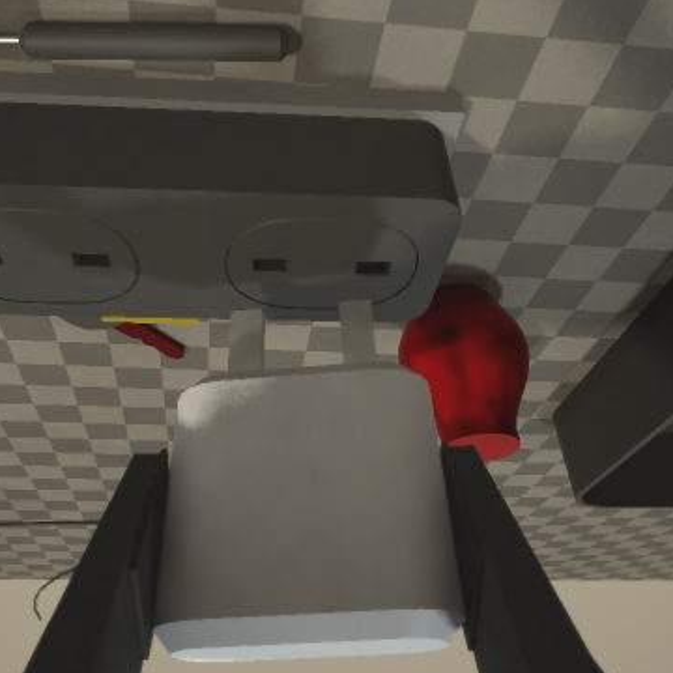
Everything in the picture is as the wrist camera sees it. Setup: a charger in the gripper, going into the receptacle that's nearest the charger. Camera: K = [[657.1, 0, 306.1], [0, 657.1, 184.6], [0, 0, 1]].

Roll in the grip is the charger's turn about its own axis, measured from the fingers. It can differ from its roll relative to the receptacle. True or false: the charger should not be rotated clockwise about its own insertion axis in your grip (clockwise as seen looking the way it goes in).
False
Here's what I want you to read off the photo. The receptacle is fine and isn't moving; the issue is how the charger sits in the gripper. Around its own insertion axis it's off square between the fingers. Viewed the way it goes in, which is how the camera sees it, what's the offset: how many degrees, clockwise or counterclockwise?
7 degrees counterclockwise
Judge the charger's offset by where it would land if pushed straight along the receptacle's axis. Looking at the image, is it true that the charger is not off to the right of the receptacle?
Yes
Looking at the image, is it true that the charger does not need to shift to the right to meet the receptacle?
No
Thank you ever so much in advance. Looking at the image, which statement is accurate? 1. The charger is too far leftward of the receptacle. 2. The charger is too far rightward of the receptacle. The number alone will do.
1
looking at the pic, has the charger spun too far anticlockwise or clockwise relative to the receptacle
anticlockwise
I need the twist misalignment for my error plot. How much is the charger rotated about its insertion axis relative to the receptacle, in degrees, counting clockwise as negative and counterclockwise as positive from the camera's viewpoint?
11°
